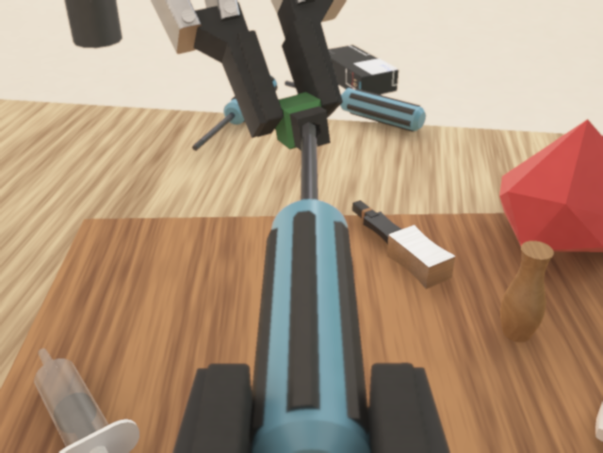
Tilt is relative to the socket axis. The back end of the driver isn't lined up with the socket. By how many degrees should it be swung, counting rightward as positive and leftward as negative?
+22°
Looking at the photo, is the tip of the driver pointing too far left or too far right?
It's pointing too far right.
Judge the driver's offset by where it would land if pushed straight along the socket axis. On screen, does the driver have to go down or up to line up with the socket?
Down
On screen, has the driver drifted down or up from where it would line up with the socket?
Up
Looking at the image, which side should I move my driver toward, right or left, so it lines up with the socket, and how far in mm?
Right, 3 mm
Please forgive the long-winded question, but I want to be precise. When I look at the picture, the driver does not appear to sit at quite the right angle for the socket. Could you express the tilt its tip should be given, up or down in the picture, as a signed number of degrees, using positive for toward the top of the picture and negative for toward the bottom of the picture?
-8°
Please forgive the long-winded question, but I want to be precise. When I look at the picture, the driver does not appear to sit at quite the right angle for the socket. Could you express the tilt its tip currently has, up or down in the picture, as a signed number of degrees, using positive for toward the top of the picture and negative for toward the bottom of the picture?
+8°
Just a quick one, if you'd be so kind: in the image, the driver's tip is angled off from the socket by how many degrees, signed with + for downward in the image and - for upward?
-8°
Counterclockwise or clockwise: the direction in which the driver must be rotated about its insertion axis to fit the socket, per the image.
counterclockwise
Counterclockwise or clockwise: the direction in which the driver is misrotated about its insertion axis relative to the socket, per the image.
clockwise
